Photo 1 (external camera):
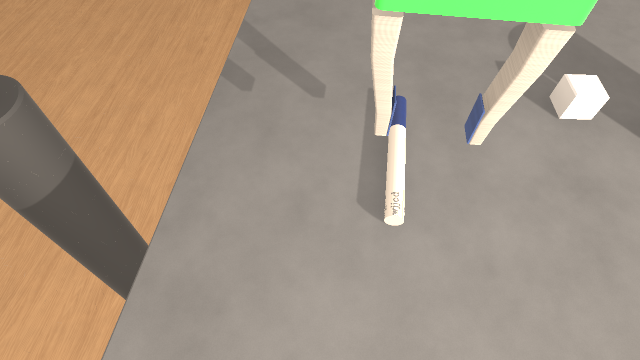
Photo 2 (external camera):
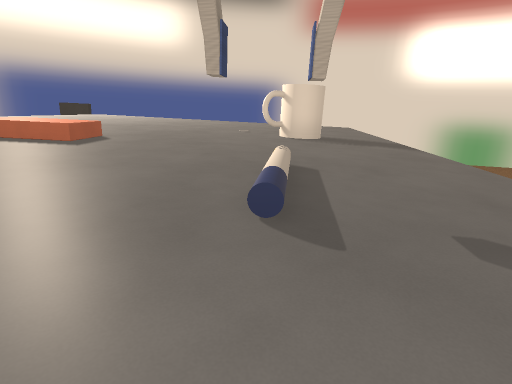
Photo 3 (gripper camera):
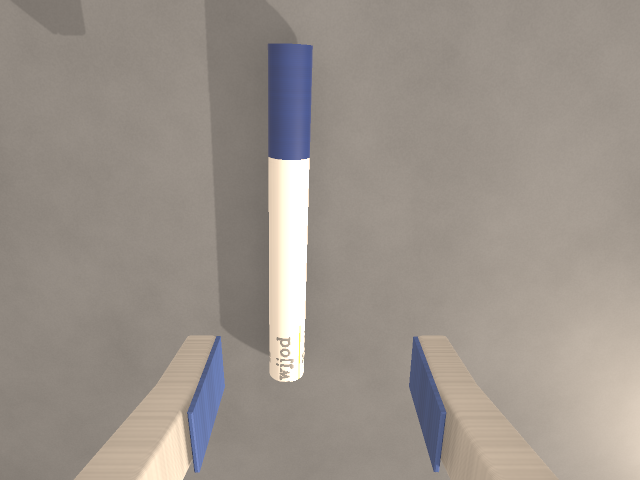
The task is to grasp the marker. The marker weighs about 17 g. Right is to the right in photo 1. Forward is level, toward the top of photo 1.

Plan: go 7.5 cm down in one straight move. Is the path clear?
No
